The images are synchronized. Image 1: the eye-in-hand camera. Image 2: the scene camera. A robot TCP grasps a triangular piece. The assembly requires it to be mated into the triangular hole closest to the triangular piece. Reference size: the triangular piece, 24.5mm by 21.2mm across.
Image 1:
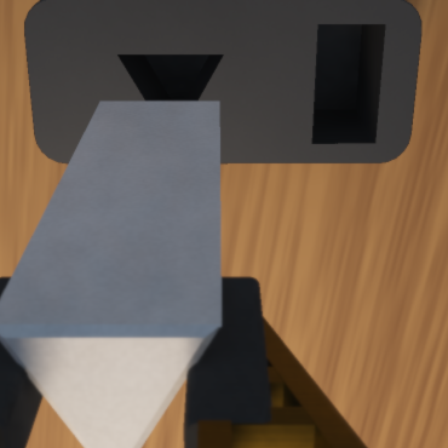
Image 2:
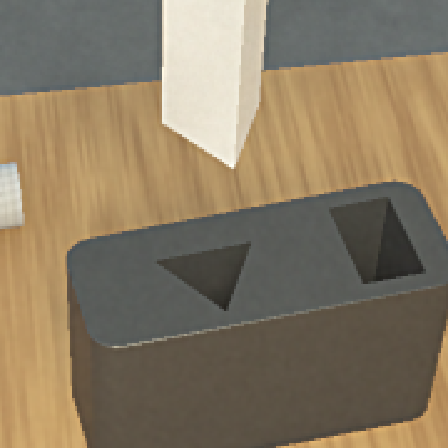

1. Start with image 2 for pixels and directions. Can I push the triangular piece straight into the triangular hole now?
Yes. It's lined up and straight, so slide it straight in.
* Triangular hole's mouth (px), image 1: (171, 86)
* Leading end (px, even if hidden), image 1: (161, 133)
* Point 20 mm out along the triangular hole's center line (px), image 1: (167, 104)
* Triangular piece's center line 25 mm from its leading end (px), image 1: (153, 170)
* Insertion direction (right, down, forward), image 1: [0.00, -0.46, 0.89]
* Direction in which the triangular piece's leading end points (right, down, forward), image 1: [0.00, -0.46, 0.89]
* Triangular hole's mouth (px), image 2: (210, 271)
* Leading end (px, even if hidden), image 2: (218, 134)
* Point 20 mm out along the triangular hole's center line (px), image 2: (213, 214)
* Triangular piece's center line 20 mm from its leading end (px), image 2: (221, 66)
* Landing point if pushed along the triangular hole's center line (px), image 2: (210, 271)
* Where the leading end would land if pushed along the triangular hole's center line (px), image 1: (171, 86)
